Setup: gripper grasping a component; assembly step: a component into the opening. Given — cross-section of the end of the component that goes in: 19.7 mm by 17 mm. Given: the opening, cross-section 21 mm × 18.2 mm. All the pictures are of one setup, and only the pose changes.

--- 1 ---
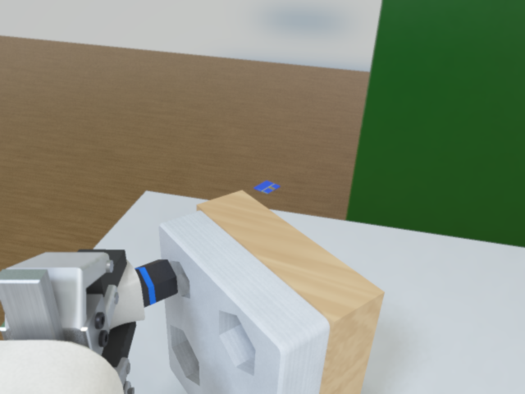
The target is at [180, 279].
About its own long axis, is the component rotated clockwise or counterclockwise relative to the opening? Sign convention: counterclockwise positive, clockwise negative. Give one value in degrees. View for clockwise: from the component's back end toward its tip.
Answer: 3

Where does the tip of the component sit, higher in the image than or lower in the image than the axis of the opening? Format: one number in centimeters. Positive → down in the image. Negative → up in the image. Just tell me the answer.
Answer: -0.37

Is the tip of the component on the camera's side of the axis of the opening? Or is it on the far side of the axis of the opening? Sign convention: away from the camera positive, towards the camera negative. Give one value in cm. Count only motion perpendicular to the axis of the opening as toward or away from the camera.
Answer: 0.31

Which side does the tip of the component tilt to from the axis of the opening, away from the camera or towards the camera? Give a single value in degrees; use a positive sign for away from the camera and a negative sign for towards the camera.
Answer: 0

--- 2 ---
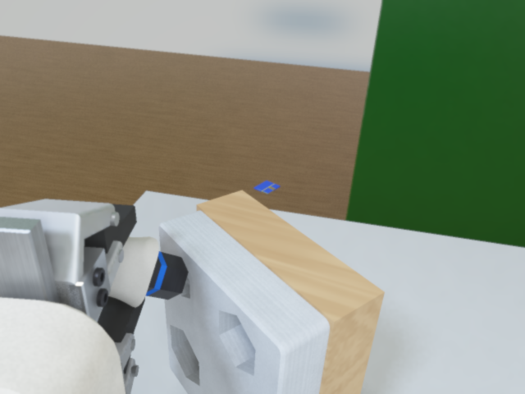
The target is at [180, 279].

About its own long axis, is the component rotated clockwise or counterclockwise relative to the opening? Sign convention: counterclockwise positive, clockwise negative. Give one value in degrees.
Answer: 22

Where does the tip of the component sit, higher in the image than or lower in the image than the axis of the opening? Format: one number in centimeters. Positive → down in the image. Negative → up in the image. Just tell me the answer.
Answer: -0.10

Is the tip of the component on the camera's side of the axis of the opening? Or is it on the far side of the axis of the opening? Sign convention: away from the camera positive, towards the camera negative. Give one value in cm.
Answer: -1.05

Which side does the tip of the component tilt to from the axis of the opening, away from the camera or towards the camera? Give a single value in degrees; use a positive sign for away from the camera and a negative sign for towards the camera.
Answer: 18

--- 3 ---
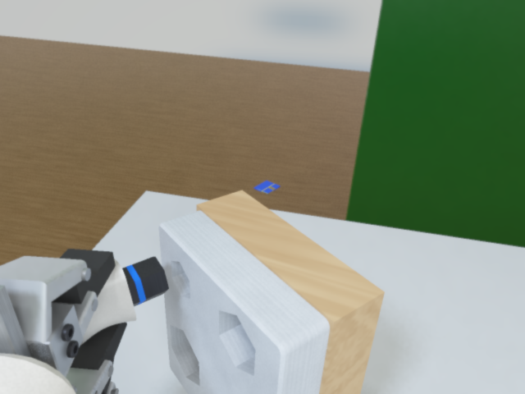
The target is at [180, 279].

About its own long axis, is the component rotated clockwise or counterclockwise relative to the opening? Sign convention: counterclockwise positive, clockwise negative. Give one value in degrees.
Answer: 19

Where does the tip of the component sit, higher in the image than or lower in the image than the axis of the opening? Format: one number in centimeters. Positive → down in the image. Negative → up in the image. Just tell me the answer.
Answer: -0.56

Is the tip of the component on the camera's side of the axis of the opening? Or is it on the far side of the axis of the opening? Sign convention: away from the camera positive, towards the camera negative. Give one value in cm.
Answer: 0.29

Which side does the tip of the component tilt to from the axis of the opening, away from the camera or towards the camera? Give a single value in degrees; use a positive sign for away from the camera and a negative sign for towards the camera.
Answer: -3

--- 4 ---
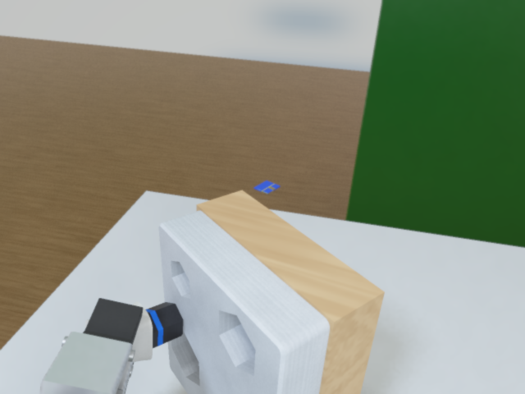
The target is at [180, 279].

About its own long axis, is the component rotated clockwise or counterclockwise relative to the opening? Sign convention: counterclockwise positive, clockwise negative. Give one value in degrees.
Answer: 1

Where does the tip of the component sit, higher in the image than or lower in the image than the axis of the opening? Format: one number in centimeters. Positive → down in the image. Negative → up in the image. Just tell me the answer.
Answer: 1.63

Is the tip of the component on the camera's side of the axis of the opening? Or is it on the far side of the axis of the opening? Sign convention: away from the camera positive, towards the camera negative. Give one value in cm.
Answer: 2.57

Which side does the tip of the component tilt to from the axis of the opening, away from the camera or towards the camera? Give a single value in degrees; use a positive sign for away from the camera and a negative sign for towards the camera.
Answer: 5

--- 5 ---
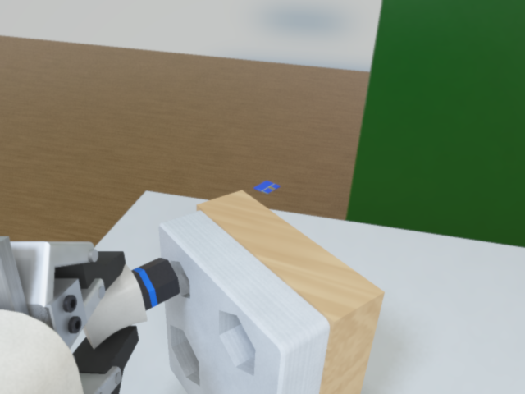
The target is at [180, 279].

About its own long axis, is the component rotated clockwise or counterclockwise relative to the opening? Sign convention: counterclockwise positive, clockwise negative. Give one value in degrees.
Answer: -3

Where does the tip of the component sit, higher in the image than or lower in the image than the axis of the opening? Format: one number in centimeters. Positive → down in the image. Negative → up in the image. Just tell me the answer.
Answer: -0.38

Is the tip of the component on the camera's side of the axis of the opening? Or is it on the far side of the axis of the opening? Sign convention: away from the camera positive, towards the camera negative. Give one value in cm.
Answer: -0.35

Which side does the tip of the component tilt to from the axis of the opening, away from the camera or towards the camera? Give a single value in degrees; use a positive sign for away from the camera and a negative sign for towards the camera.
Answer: -4

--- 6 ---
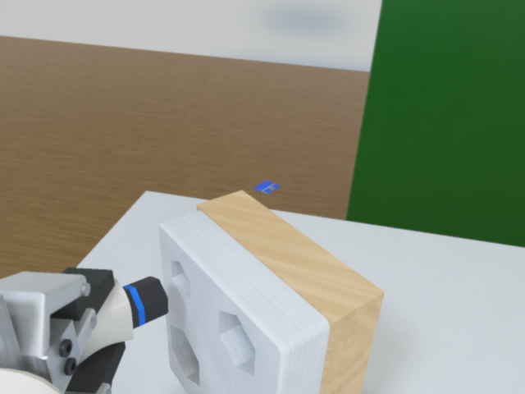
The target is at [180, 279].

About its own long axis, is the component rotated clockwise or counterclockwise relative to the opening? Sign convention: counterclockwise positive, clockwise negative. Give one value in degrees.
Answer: -4

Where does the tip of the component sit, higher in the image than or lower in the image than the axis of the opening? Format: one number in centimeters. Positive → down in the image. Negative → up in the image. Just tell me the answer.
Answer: 0.26

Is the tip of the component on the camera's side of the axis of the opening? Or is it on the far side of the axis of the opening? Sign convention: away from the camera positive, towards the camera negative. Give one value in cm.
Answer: 0.17

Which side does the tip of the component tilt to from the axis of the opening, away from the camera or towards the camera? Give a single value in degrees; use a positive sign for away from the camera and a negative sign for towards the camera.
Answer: 0

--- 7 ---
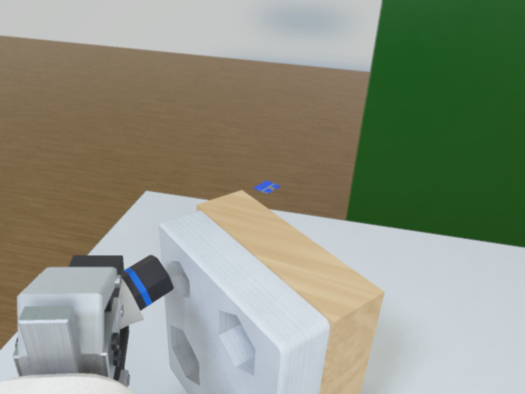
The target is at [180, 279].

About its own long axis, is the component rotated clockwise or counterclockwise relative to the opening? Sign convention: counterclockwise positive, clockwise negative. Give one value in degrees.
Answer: -4

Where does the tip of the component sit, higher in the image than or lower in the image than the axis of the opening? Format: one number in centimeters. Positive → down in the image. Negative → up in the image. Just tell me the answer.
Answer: -0.66

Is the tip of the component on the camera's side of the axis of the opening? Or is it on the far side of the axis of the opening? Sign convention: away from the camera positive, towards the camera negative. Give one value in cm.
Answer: -0.42

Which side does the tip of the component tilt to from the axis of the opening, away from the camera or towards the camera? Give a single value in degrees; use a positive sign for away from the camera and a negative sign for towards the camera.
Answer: -9

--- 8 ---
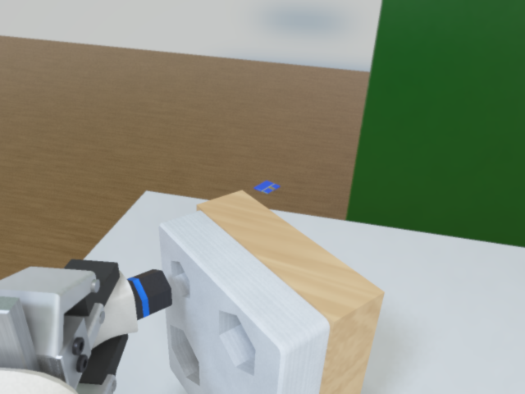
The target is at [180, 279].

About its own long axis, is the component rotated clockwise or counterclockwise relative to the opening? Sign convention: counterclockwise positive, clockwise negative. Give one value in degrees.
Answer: 0

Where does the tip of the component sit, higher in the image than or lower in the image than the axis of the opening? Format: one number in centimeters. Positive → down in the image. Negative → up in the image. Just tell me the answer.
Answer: 0.00

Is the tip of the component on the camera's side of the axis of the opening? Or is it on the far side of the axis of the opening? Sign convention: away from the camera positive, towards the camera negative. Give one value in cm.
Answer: 0.00

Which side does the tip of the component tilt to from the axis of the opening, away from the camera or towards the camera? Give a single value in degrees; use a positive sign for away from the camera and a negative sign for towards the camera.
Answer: 0
